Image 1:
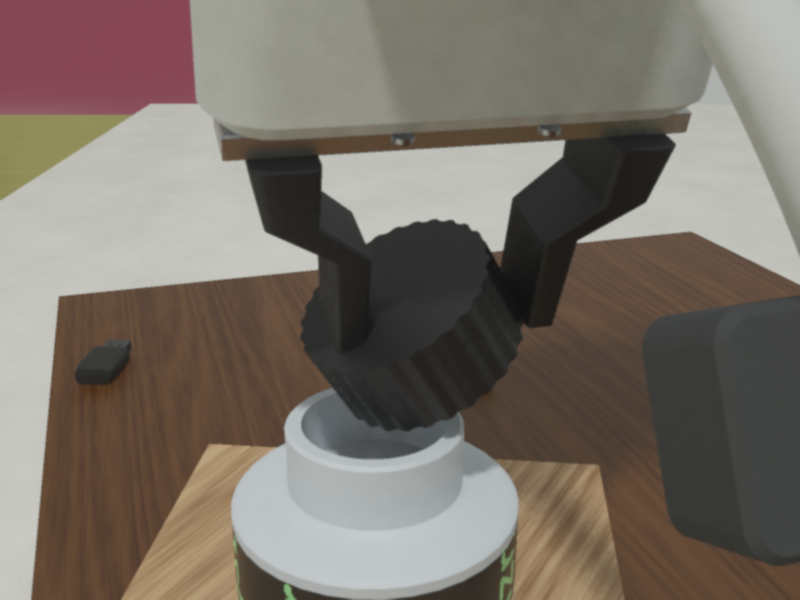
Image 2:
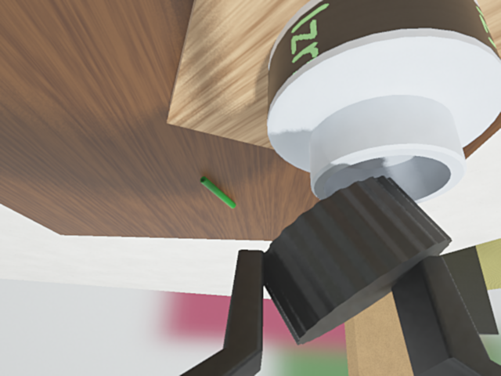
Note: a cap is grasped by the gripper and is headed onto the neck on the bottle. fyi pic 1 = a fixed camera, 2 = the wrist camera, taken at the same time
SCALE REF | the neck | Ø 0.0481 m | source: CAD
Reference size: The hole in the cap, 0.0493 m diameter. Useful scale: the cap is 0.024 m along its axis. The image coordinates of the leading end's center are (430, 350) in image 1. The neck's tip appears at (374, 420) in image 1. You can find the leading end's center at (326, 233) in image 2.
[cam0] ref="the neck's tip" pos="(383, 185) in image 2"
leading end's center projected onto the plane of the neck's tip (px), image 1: (429, 398)
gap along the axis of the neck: 1.47 cm
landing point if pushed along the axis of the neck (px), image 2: (324, 194)
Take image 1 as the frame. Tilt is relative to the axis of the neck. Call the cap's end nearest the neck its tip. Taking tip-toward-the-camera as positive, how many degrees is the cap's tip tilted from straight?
-19.0 degrees
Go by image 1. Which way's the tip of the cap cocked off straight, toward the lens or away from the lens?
Away
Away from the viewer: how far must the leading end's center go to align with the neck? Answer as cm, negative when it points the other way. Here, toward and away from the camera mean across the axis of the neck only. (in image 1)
-1.31
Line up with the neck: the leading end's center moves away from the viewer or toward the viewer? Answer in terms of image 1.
toward
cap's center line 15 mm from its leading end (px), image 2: (354, 270)
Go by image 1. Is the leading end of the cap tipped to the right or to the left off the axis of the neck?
right
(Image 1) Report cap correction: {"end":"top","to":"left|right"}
{"end":"top","to":"right"}
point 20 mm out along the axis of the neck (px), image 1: (373, 353)
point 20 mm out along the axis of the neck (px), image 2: (392, 243)
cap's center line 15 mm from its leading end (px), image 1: (406, 314)
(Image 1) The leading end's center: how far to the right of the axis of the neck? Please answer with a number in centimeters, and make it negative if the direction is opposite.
1.52
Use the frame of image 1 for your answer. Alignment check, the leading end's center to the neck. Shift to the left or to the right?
left
